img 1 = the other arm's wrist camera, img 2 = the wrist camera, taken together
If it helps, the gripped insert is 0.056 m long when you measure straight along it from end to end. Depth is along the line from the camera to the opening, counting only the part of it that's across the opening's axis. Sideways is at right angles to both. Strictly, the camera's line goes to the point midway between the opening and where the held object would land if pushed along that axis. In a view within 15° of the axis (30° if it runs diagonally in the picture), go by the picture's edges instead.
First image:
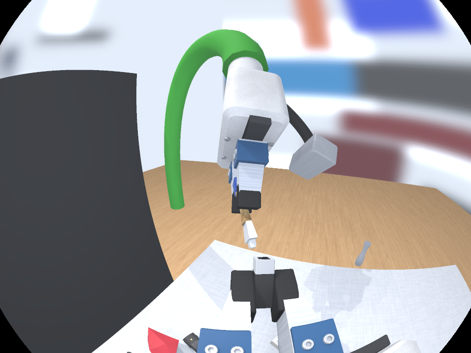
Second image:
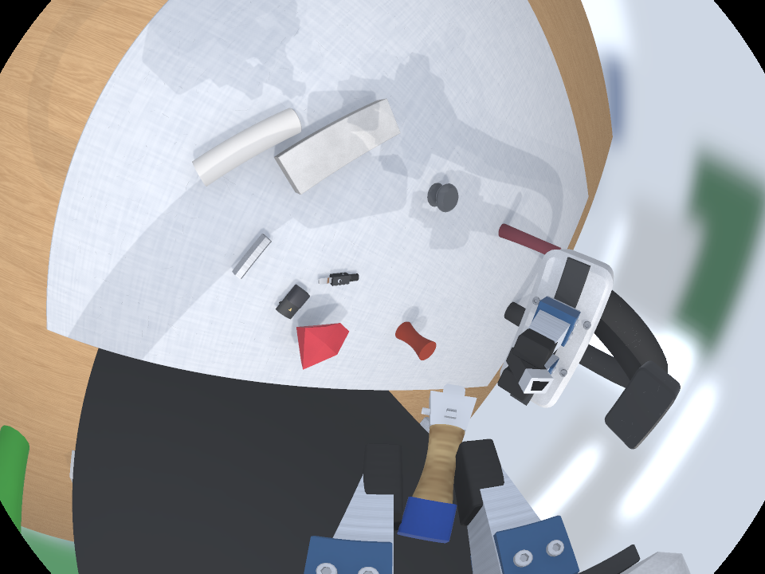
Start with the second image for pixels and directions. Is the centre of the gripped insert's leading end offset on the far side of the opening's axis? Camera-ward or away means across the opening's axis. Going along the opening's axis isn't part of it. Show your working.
The second image: tip at [454, 387], opening at [538, 385]
The first image: tip at [252, 247], opening at [263, 258]
Let g be the gap along the axis, d the offset away from the second image's camera, and s the offset to the right in the second image
s ≈ -31.2 mm
In the second image it looks -17.1 mm out along the axis: 0.79 g + 0.61 d + 0.1 s = -17.1
In the first image it looks 7.3 mm out along the axis: 0.99 g - 0.11 d - 0.09 s = 7.3
Solving: g = 1.7 mm, d = -25.2 mm
=> no
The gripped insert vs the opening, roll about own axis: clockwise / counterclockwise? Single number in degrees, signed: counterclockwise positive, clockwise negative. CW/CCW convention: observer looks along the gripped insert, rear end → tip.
+9
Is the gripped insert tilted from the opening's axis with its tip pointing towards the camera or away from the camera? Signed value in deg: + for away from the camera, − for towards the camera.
0
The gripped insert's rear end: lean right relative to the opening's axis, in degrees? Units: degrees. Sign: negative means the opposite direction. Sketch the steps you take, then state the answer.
Tip at [454, 387]
50 mm back along its center line: [427, 517]
If it were straight, that would be at [485, 509]
The difference has a component of 58.8 px left
At about 3.66 px/mm, that's 58.8 / 3.66 = 16.1 mm
Its rear end leans asin(16.1 / 50) = 19° that way, so its tip points right
=> -19
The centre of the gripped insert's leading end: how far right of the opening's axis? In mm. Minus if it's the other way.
-31.2
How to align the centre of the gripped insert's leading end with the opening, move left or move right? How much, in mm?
31.2 mm right
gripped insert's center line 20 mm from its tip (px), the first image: [246, 222]
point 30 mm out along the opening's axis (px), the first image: [264, 197]
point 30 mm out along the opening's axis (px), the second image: [569, 437]
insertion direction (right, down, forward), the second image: [0.03, -0.36, 0.93]
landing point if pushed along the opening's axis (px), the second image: [453, 384]
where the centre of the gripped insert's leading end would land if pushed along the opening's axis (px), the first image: [252, 250]
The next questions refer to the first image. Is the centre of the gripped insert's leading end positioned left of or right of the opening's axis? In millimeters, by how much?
6.3 mm left
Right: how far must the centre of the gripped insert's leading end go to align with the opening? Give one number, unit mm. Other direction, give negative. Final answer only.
+6.3
